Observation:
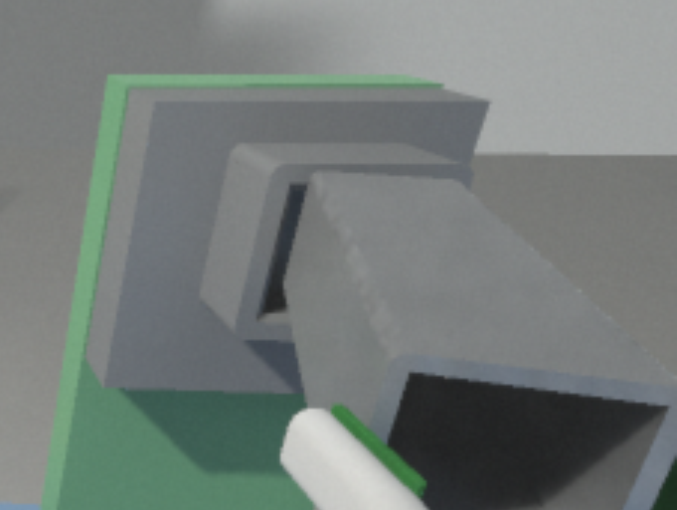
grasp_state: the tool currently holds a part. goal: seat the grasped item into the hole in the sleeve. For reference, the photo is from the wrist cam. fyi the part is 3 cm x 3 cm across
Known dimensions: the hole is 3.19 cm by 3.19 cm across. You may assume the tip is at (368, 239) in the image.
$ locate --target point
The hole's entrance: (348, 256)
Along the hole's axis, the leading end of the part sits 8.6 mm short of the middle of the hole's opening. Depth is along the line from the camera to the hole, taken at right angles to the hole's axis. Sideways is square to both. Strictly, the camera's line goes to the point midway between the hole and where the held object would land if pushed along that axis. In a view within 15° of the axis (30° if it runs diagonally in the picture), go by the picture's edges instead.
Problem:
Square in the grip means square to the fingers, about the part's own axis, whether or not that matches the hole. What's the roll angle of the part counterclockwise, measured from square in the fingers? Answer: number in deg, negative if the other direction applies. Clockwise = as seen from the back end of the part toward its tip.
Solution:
0
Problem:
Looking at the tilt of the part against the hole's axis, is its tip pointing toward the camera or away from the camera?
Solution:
away
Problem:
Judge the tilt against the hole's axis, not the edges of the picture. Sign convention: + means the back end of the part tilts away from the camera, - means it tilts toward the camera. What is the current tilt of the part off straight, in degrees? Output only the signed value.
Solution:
-18
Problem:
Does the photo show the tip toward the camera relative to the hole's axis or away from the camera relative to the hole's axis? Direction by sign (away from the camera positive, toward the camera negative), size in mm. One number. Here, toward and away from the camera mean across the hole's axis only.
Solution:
-4.4
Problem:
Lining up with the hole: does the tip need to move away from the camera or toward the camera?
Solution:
away
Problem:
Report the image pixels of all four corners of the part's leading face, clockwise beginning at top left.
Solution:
(311, 170), (465, 180), (424, 307), (281, 291)
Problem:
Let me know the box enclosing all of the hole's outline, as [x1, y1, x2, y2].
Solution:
[265, 192, 437, 318]
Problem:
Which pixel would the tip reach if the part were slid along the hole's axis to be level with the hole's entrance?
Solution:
(350, 229)
